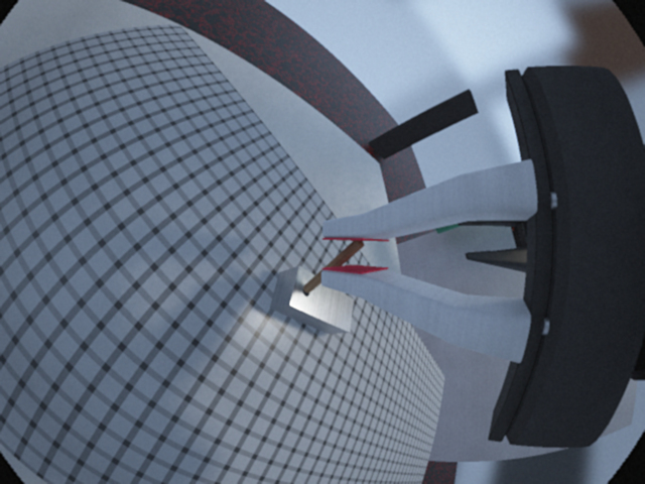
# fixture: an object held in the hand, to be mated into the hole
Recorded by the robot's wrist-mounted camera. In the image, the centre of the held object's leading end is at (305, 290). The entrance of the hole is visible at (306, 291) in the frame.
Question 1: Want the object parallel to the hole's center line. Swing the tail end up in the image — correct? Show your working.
Tip at (305, 290)
30 mm back along its center line: (345, 255)
If it were straight, that would be at (354, 278)
The difference has a component of 25.0 px up in the image
At about 2.34 px/mm, that's 25.0 / 2.34 = 10.7 mm
Its tail end leans asin(10.7 / 30) = 21° that way, so its tip points down in the image
Final answer: No

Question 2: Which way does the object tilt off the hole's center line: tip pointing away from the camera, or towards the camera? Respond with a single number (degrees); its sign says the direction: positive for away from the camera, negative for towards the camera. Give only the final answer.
-1

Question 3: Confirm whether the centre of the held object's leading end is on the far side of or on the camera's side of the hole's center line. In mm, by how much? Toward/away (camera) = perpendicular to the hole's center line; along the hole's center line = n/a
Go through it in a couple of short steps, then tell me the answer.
Tip at (305, 290), hole at (306, 291)
Gap along the axis ≈ 0.3 mm
Pushed straight in, it lands at (305, 290)
Its miss has a component of 1.0 px towards the camera
Scale that way ≈ 1.41 px/mm
Offset = 1.0 / 1.41 = 0.7 mm
Final answer: Camera's side, 0.7 mm

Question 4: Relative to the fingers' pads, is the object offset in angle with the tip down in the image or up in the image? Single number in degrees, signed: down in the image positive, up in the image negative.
39
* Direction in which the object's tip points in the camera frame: [-0.60, 0.62, 0.50]
